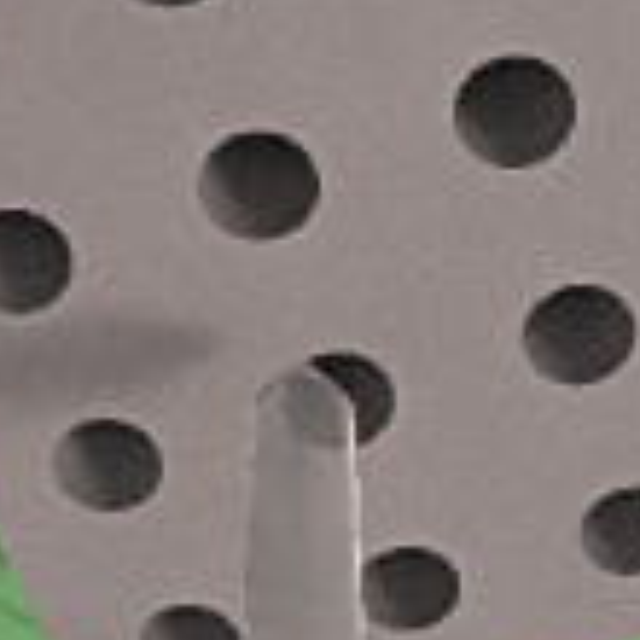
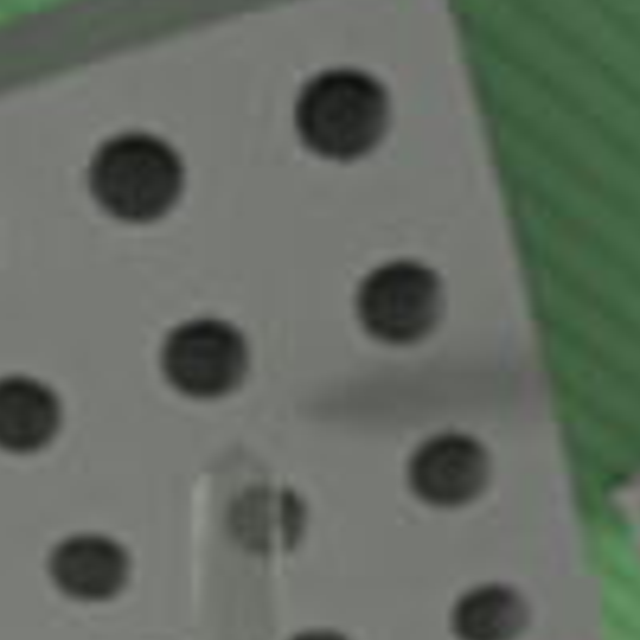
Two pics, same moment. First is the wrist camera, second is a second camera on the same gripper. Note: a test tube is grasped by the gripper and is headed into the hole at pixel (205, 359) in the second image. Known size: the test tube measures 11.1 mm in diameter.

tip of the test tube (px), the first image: (301, 372)
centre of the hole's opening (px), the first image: (338, 401)
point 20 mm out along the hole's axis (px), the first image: (342, 497)
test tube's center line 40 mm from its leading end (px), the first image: (301, 592)
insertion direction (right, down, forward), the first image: [0.02, -0.58, 0.81]
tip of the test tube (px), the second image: (237, 452)
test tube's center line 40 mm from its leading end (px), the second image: (237, 624)
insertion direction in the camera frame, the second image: [0.02, -0.58, 0.81]
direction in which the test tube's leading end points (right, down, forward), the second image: [0.02, -0.58, 0.81]
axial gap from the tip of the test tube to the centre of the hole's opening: 9.8 mm
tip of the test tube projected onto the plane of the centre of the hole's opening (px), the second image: (236, 417)
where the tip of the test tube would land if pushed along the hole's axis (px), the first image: (300, 329)
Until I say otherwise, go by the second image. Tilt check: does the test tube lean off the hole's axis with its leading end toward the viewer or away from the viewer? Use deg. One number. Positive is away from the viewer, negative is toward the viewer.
0.0
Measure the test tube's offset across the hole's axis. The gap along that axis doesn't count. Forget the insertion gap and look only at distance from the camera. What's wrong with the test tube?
Too far from the camera.
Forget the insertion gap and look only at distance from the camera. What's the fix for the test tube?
Move it toward the camera.
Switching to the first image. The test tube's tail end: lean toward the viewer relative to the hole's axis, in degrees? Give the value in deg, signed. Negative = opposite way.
0.0
